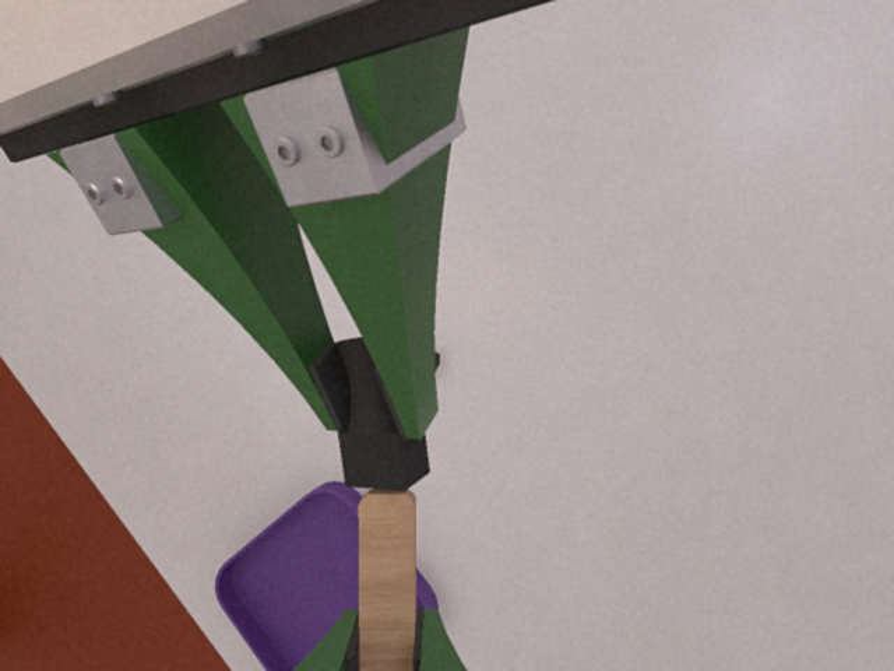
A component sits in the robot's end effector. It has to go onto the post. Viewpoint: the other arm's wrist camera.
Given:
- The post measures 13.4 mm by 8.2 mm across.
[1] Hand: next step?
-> Tilt the component's tail end 7° right and 4° farther from the camera, pivoting on its leading end. Roll it 28° counterclockwise, as seen from its tail end. Move the component 1.5 mm closer to the camera. Then slide it straight on.
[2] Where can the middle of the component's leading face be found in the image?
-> (388,479)
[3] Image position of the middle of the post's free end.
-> (388,491)
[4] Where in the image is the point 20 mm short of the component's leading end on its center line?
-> (377,401)
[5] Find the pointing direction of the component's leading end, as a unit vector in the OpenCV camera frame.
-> [0.12, 0.99, 0.09]
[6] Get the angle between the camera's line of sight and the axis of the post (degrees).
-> 73
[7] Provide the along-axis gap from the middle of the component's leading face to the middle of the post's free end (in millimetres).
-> 2.5
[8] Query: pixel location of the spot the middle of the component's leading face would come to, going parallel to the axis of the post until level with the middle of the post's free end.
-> (388,489)
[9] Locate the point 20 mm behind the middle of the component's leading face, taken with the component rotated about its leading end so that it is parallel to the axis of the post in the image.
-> (387,400)
